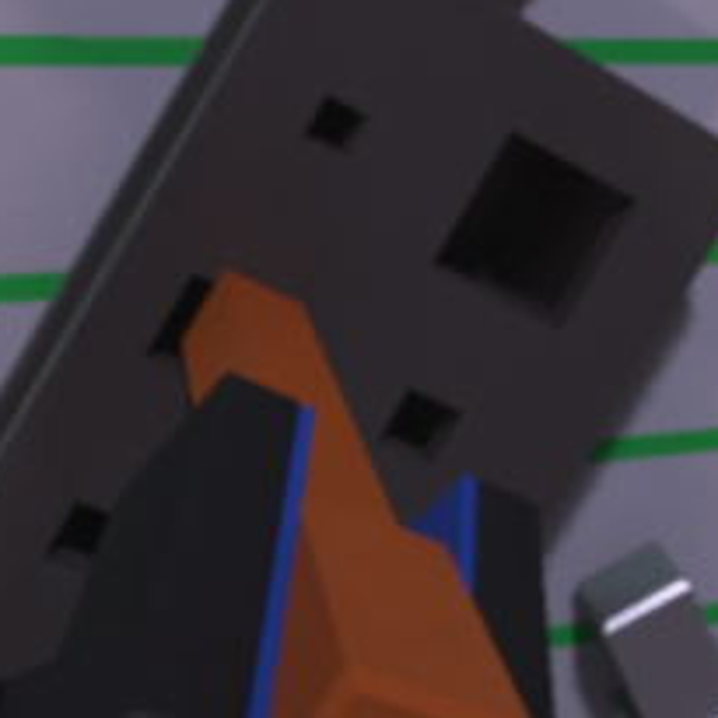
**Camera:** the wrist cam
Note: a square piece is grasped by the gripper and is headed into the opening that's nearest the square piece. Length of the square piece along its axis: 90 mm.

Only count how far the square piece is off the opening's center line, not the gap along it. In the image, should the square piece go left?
Yes

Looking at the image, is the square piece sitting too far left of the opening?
No
